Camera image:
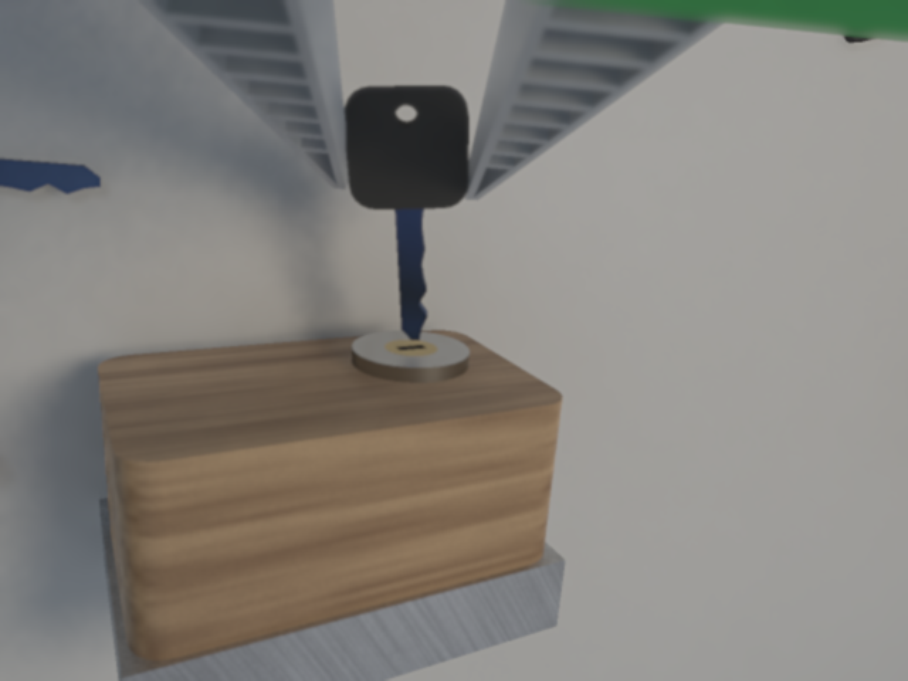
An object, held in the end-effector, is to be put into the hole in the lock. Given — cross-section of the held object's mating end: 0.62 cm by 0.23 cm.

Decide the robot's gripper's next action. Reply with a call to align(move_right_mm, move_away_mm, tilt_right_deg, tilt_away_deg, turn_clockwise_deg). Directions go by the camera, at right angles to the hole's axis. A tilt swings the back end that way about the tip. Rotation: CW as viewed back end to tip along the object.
align(-0.8, 1.7, 5, 18, -25)
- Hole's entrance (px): (411, 347)
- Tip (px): (415, 337)
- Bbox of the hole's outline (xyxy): [395, 344, 427, 350]
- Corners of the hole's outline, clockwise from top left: (395, 347), (421, 344), (427, 348), (400, 350)
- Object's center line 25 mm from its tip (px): (411, 238)
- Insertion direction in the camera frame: [-0.07, 0.95, 0.30]
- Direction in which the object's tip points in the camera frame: [0.00, 0.81, 0.58]
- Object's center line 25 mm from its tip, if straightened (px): (421, 227)
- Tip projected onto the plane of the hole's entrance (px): (414, 350)
